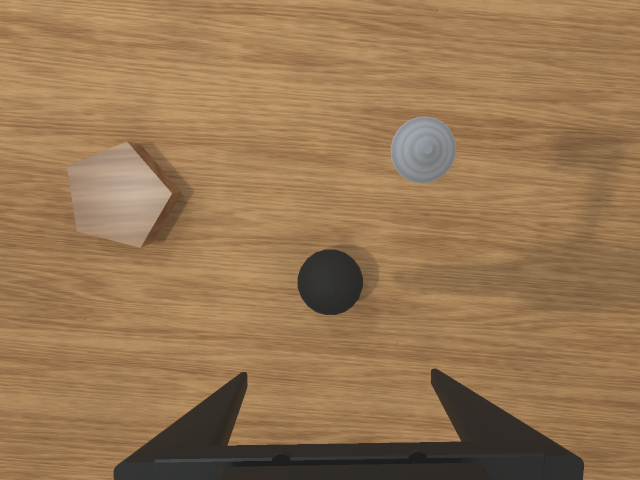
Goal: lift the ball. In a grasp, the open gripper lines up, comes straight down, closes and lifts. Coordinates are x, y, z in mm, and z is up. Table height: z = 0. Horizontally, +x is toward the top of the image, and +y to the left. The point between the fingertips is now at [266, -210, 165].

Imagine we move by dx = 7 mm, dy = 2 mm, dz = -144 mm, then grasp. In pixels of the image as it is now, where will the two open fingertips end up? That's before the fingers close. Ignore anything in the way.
[278, 275] and [377, 273]

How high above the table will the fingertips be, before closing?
21 mm

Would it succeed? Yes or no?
Yes

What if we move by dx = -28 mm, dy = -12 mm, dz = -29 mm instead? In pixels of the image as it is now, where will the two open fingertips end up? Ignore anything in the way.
[283, 404] and [436, 401]

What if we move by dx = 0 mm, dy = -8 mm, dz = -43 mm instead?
[277, 337] and [423, 334]
